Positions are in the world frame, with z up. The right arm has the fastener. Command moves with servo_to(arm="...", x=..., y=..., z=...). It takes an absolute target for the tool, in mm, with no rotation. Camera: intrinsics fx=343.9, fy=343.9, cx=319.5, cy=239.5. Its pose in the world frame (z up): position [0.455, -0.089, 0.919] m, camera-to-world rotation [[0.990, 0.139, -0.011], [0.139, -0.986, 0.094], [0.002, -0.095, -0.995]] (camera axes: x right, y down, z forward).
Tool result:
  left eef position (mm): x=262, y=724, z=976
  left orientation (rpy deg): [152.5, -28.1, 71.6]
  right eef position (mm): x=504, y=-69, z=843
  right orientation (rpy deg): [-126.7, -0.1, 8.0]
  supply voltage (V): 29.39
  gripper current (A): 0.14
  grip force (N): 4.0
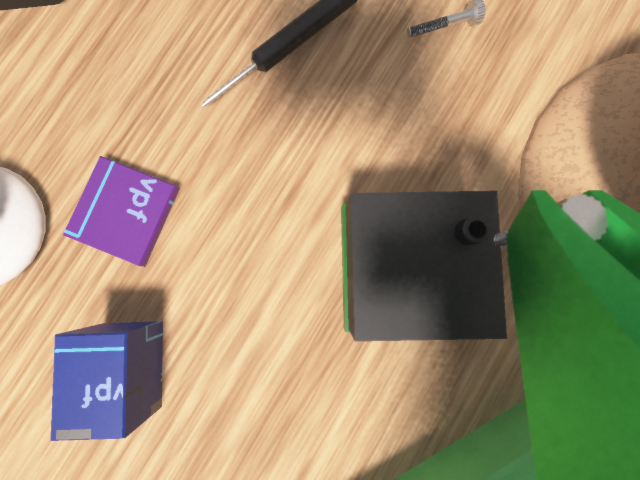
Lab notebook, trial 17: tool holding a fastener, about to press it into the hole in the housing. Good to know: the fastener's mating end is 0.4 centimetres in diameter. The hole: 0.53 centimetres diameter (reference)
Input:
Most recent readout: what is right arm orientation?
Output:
[-126.7, -0.1, 8.0]
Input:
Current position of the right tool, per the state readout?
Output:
x=504, y=-69, z=843
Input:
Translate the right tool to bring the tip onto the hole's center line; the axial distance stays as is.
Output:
servo_to(arm="right", x=498, y=-66, z=843)
